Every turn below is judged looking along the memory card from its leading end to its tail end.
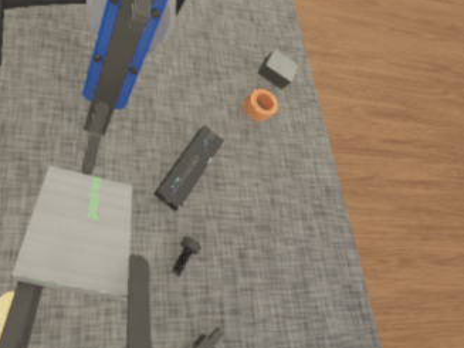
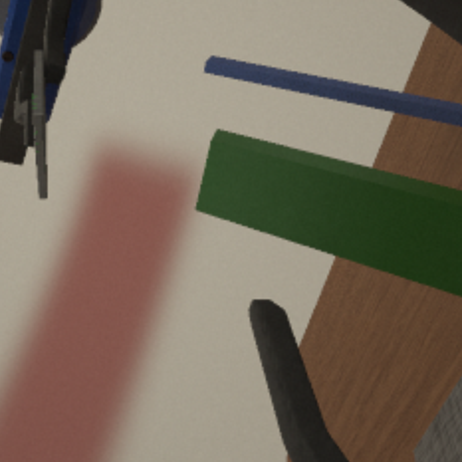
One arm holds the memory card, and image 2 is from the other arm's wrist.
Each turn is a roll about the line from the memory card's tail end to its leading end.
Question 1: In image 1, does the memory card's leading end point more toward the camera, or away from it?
Away

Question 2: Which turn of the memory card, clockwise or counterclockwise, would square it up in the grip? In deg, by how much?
Clockwise, 17 degrees

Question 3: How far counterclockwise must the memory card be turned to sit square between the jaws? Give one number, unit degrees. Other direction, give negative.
-17
